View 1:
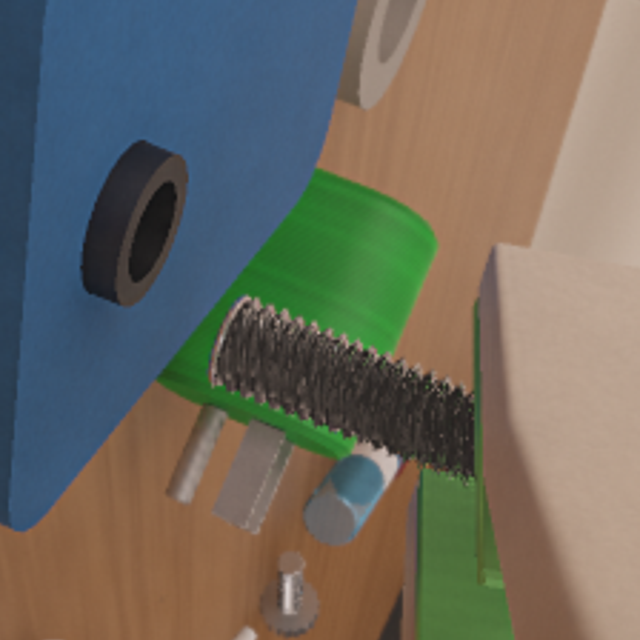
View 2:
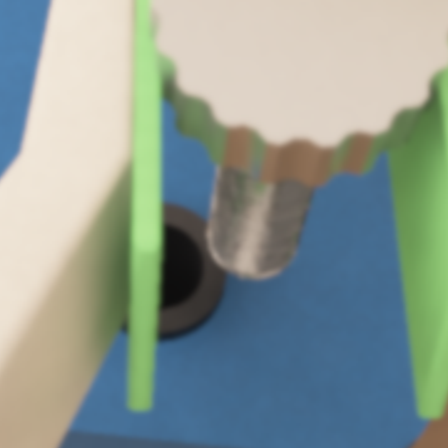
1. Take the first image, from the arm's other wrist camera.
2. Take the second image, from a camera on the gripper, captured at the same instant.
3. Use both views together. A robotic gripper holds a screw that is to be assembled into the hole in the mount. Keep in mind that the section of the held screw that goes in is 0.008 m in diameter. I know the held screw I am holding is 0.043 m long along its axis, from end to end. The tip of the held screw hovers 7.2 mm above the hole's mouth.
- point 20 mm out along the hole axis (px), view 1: [391, 327]

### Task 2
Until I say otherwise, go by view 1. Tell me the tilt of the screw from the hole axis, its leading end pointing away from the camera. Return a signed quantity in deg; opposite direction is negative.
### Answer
0
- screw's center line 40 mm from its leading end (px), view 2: [299, 25]

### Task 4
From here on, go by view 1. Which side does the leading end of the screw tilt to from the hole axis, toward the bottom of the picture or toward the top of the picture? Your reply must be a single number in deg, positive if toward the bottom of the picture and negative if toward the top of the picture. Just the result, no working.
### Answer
0
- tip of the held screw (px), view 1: [227, 339]
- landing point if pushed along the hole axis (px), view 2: [246, 264]
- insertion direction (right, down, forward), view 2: [0.02, 0.38, 0.93]

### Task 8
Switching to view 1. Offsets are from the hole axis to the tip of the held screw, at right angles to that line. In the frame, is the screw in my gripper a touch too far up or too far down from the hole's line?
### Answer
down

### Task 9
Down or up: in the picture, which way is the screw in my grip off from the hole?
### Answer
down
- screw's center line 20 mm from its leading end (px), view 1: [456, 431]
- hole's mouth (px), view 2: [158, 265]
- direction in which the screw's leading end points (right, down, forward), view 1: [-0.92, -0.38, 0.11]
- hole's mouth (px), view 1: [153, 232]
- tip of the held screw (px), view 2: [252, 237]

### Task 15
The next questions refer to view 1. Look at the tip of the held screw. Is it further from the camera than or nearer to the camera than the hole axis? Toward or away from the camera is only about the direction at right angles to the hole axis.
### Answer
further

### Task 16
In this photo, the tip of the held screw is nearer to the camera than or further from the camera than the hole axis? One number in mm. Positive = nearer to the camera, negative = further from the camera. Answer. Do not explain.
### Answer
-6
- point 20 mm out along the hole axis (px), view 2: [166, 183]
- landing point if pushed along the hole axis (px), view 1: [146, 306]
